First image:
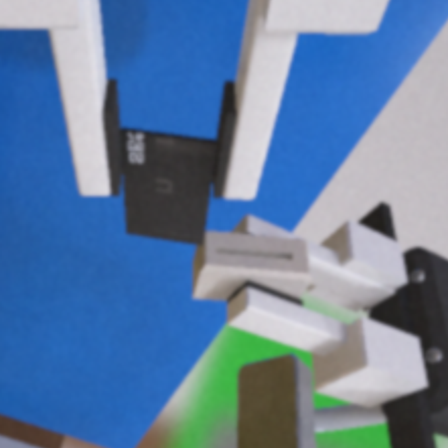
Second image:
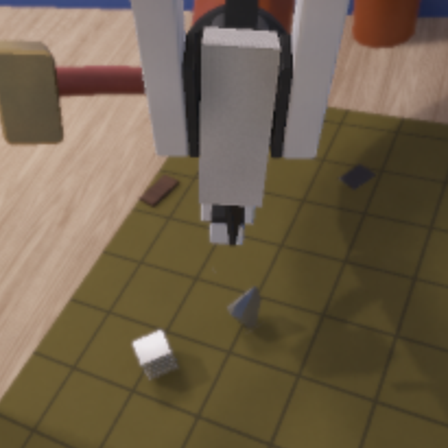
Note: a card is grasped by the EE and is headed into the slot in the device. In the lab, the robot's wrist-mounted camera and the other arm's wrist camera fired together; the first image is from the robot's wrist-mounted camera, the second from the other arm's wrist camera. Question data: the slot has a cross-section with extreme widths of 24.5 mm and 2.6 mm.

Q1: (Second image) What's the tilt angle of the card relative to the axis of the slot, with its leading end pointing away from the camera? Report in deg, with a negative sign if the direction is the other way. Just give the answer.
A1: -5
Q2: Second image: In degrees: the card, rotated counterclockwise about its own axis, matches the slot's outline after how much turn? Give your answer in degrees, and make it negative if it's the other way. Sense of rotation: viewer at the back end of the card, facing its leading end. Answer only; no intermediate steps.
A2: 11
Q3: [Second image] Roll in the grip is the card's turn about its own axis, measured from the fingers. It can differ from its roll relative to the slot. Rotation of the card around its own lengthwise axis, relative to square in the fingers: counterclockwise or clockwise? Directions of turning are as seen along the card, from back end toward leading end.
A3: clockwise
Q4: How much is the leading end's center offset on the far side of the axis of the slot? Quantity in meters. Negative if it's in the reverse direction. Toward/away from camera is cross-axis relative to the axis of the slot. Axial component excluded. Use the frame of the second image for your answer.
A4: 0.0287
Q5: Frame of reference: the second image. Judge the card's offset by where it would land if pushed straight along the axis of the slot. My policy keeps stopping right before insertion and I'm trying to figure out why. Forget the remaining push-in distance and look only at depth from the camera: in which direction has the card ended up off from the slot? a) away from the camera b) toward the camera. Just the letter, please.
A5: a
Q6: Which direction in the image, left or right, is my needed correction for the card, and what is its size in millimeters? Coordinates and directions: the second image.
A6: Right, 1.1 mm
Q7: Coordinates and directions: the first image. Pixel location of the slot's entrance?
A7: [254, 253]
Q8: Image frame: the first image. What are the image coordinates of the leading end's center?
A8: [164, 238]
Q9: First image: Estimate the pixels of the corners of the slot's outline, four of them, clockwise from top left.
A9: [216, 246], [292, 253], [293, 259], [216, 252]
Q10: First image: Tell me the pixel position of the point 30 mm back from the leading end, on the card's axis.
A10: [168, 143]
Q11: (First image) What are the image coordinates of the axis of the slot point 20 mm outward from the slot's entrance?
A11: [276, 204]
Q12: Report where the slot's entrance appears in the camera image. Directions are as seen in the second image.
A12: [232, 112]
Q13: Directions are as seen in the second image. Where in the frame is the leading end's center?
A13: [228, 210]
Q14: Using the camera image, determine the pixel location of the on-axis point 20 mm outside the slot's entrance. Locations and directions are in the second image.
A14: [232, 87]
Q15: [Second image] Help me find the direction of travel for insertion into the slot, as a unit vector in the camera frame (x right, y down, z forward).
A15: [-0.02, 0.71, -0.70]
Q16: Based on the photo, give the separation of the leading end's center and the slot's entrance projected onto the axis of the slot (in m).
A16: 0.0023 m
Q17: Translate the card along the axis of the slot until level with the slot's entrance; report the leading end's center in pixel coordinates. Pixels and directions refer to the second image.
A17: [228, 214]
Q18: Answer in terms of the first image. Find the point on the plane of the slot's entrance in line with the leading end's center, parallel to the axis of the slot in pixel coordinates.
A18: [163, 243]
